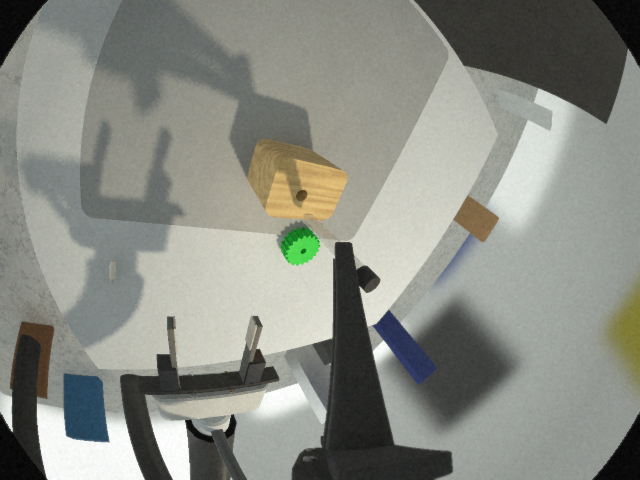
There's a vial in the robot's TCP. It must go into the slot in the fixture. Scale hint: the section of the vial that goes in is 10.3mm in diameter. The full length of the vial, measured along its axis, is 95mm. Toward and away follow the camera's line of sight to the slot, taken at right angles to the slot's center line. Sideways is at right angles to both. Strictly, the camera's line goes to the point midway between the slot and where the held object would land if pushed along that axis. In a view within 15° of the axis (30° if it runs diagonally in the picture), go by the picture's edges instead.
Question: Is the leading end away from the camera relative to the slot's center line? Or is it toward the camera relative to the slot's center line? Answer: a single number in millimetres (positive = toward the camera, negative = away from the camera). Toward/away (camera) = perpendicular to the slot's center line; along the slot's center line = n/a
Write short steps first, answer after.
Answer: Leading end at (304, 214), slot at (301, 195)
Gap along the axis ≈ 6.6 mm
Pushed straight in, it lands at (301, 210)
Its miss has a component of 11.4 px away from the camera
Scale that way ≈ 0.87 px/mm
Offset = 11.4 / 0.87 = 13.1 mm
Answer: -13.1

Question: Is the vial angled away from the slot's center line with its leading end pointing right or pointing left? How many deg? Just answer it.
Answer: 3° left

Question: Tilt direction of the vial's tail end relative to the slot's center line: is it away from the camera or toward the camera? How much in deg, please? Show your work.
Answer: Leading end at (304, 214)
50 mm back along its center line: (334, 245)
If it were straight, that would be at (333, 249)
The difference has a component of 2.7 px toward the camera
At about 0.83 px/mm, that's 2.7 / 0.83 = 3.3 mm
Its tail end leans asin(3.3 / 50) = 4° that way, so its leading end points away from the camera
Answer: 4° toward
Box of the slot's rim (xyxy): [296, 189, 307, 201]
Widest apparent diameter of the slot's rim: 13 px
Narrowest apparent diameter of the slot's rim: 10 px
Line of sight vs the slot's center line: 38°
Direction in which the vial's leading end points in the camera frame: [-0.48, -0.52, 0.70]
